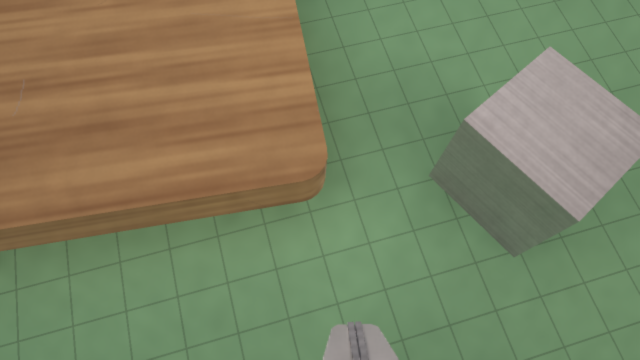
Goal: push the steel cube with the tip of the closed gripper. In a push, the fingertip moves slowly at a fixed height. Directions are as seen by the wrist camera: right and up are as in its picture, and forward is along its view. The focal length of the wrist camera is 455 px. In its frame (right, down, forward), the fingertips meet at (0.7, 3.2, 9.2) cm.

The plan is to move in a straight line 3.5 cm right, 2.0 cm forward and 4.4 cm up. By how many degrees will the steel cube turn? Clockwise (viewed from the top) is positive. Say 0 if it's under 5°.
23

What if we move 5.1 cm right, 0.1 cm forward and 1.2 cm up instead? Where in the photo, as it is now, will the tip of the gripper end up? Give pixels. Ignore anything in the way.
(601, 277)
